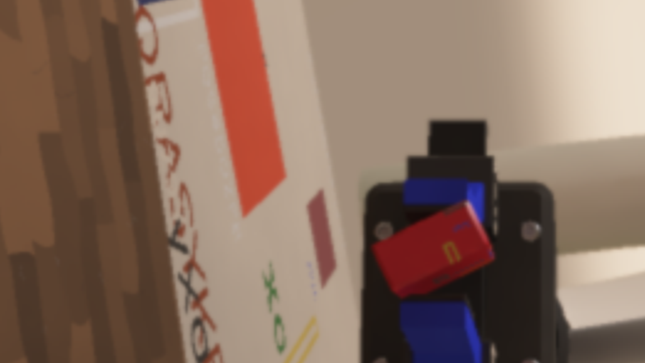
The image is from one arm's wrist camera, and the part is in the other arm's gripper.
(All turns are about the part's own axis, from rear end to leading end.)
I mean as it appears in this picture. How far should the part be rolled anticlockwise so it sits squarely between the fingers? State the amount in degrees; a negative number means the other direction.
-27
